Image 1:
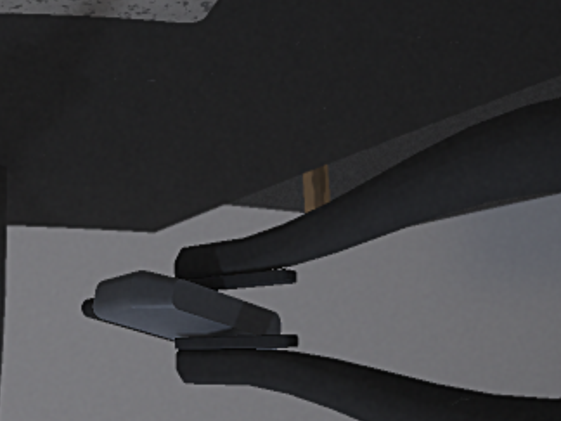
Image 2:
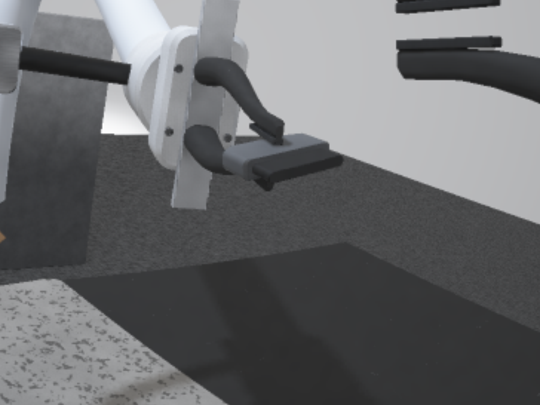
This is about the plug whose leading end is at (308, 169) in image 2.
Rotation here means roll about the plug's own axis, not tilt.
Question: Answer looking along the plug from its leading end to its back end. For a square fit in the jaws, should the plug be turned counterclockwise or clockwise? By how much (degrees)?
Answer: Clockwise, 13°

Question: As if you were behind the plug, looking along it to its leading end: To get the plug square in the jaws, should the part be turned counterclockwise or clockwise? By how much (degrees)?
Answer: Counterclockwise, 13°
